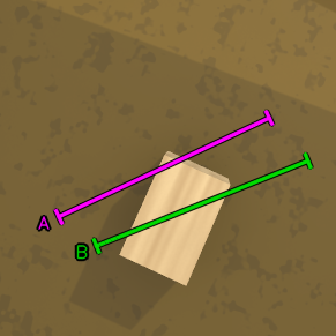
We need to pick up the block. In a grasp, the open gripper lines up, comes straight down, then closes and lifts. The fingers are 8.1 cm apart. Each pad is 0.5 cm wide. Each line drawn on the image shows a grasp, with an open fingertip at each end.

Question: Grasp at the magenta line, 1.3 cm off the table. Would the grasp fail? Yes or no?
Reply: Yes
